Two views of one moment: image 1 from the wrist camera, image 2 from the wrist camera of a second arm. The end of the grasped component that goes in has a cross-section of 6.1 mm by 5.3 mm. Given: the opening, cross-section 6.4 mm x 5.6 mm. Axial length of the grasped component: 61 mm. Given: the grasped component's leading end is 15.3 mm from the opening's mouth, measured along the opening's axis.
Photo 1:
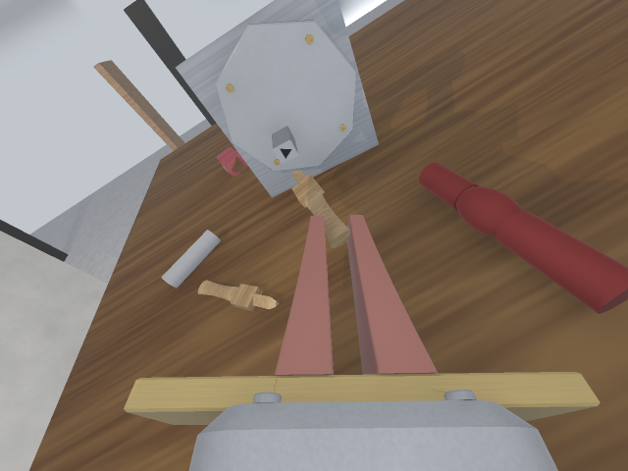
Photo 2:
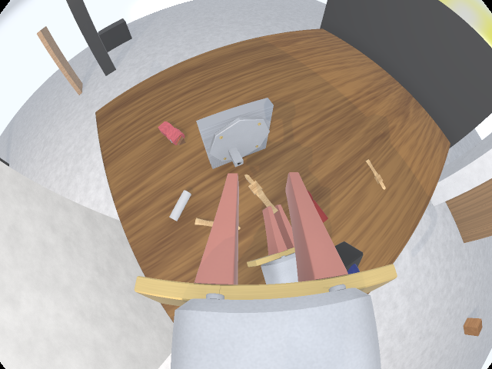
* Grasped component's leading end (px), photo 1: (295, 172)
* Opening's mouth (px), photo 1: (285, 152)
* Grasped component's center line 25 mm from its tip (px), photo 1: (309, 193)
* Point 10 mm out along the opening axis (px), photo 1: (287, 160)
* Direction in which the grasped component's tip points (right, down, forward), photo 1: [-0.33, -0.59, 0.74]
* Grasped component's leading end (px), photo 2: (245, 175)
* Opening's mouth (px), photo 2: (239, 163)
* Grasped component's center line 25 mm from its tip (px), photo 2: (257, 190)
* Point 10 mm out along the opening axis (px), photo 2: (242, 170)
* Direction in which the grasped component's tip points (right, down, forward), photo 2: [-0.59, -0.76, 0.27]
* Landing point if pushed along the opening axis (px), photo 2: (240, 165)
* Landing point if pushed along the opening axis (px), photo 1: (292, 159)

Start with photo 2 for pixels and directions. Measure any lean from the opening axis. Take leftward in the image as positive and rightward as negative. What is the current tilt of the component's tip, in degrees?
11°

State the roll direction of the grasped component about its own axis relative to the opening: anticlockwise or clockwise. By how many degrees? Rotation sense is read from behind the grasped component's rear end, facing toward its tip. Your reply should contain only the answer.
8 degrees anticlockwise

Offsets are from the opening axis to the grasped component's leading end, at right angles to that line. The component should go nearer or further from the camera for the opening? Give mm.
Nearer, 6.0 mm.

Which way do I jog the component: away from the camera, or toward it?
toward

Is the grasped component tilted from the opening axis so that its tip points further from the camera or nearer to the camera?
Nearer

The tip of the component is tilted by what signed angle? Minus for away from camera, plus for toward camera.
+3°
